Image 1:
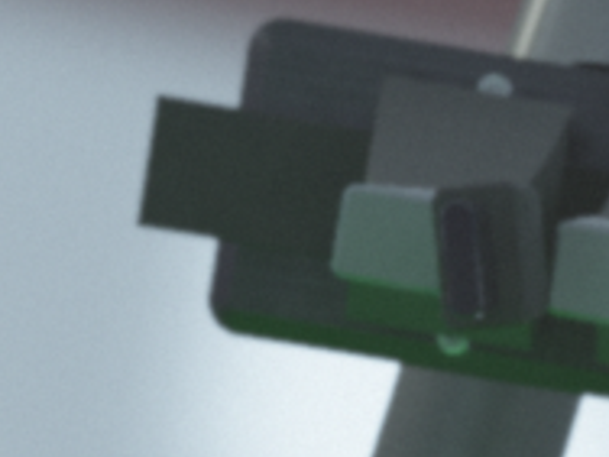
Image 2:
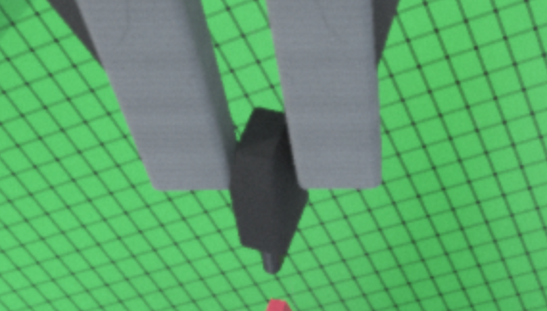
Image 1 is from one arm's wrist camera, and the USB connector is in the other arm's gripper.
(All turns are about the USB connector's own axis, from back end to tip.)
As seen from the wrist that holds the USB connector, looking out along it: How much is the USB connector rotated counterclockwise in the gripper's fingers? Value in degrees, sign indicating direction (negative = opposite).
-15
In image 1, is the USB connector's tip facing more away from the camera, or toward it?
toward
